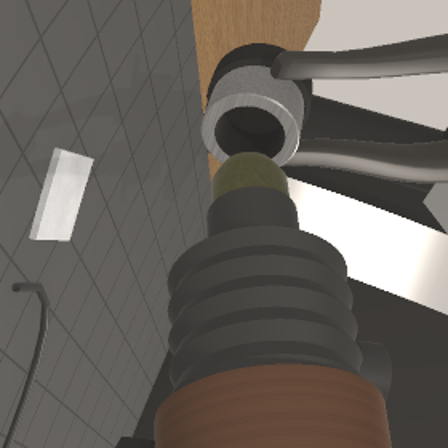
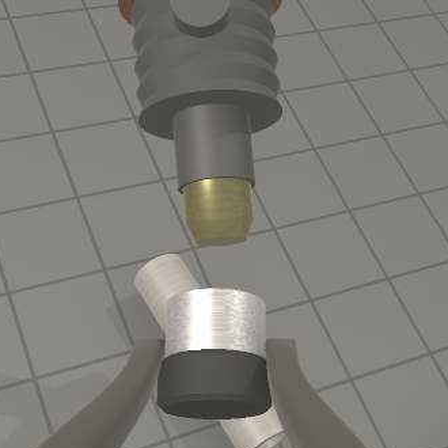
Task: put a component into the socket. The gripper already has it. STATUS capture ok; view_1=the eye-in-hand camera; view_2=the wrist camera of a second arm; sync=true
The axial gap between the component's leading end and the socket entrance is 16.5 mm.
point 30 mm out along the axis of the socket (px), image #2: (217, 196)
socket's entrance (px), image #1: (249, 135)
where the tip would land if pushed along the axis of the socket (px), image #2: (220, 302)
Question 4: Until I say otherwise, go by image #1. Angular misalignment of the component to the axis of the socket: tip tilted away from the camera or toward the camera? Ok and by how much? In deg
toward, 6°
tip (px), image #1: (247, 171)
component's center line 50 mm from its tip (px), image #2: (205, 52)
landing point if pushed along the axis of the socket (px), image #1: (257, 133)
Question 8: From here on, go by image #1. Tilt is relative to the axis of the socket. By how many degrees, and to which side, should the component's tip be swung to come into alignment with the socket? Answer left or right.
13 degrees, right
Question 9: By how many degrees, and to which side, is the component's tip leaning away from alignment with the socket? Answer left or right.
13 degrees, left
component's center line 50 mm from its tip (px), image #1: (264, 356)
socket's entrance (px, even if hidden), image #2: (216, 304)
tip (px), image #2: (221, 241)
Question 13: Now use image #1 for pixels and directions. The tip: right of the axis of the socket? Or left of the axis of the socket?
right
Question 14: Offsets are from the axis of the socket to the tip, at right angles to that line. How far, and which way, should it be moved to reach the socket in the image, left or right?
1.7 mm left
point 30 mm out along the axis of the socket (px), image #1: (230, 209)
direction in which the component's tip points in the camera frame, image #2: [0.09, 0.99, -0.06]
